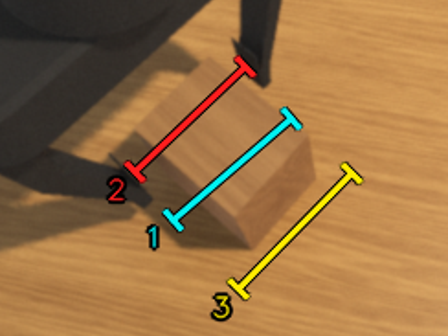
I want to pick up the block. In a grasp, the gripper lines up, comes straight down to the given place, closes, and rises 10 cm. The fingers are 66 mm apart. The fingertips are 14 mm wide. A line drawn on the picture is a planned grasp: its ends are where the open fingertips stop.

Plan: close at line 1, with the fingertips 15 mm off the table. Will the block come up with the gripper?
Yes.
